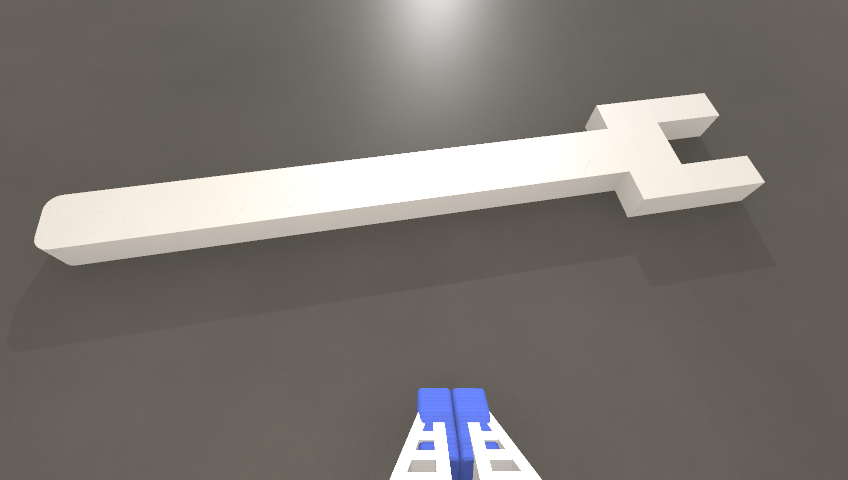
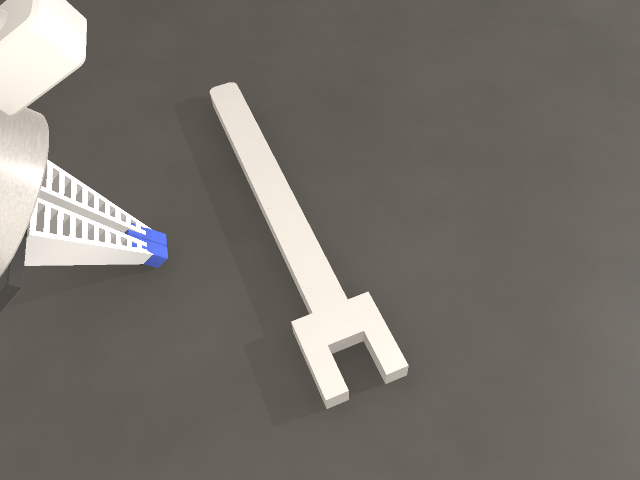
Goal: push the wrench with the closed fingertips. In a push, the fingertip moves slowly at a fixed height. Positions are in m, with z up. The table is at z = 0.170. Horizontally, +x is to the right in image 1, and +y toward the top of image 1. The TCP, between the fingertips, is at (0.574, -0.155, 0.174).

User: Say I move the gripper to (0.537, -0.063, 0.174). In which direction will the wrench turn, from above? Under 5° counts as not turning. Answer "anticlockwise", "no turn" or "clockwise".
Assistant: clockwise
